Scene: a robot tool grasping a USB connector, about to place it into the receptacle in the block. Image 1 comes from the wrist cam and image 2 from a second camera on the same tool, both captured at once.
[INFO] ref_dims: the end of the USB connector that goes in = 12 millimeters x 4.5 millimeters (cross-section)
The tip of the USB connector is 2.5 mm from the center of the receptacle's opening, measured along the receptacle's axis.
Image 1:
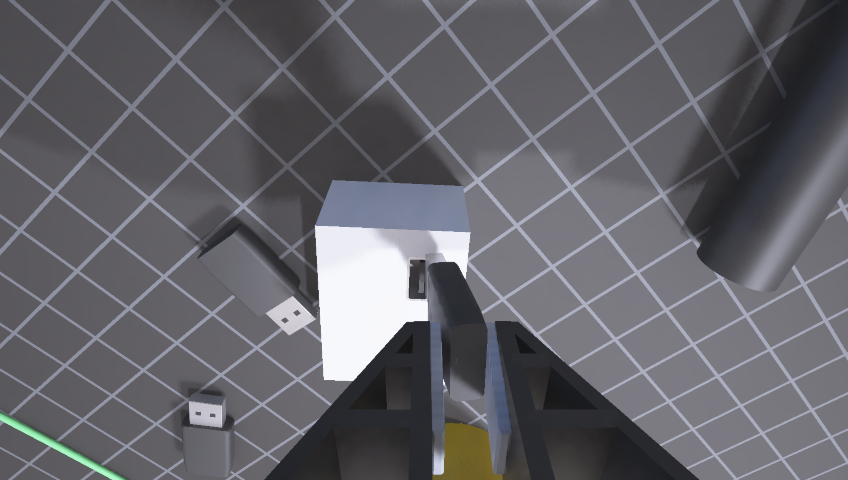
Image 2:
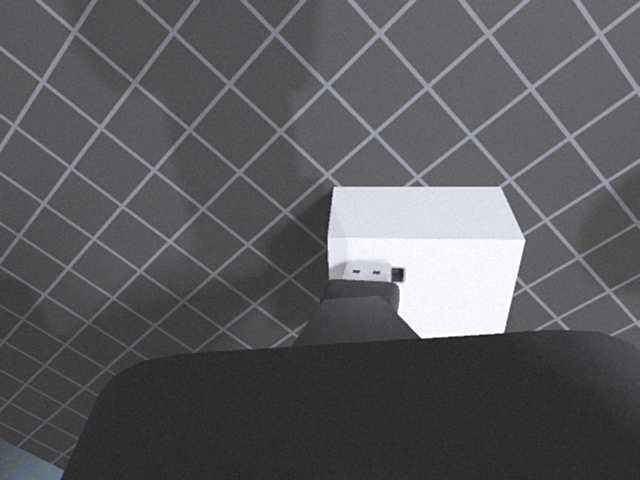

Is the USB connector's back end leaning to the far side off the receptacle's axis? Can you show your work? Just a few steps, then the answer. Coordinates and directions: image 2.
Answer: If it were straight, the USB connector would be seen about 38° from end-on
It's seen about 30° from end-on
Its back end leans 38 - 30 = 8° to the near side, so its tip points to the far side
So: No
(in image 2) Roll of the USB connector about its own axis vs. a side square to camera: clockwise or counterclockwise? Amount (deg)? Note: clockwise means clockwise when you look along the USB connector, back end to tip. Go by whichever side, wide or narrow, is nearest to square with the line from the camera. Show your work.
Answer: Across its tip, its midline runs from (347, 267) to (391, 270)
Square to the camera, that would run from (348, 263) to (390, 274)
So it's rolled about 15° counterclockwise
So: Counterclockwise, 15 deg
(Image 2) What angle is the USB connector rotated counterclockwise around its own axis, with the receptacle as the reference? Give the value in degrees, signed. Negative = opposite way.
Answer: 3
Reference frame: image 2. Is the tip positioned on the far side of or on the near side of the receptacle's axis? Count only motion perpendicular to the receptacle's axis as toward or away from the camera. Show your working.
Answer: Image 2: tip at (369, 269), receptacle at (381, 274)
Image 1: tip at (434, 274), receptacle at (418, 279)
Let g be the gap along the axis, d the offset away from image 2's camera, and s the offset to the right in image 2
s ≈ -3.3 mm
In image 2 it looks -1.6 mm out along the axis: 0.62 g + 0.78 d + 0.01 s = -1.6
In image 1 it looks 4.0 mm across the axis (right is positive): -1.0 d + 0.01 s = 4.0
Solving: g = 2.5 mm, d = -4.0 mm
So: Near side
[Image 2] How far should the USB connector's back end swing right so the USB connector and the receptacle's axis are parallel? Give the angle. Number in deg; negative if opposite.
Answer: 7
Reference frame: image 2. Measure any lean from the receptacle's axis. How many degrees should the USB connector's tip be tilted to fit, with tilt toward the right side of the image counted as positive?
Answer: -7°
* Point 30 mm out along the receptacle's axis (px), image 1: (417, 357)
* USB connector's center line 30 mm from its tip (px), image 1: (458, 337)
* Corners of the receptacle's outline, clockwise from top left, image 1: (409, 259), (429, 259), (426, 299), (408, 298)
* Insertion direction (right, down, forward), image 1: [0.00, -0.49, 0.87]
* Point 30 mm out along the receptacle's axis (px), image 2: (384, 355)
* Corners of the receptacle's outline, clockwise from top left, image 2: (359, 267), (404, 268), (403, 281), (359, 281)
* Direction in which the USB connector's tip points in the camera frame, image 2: [0.22, -0.43, 0.87]
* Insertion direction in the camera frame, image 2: [0.08, -0.56, 0.82]
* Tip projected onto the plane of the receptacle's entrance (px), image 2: (369, 263)
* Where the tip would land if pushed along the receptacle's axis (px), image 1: (433, 269)
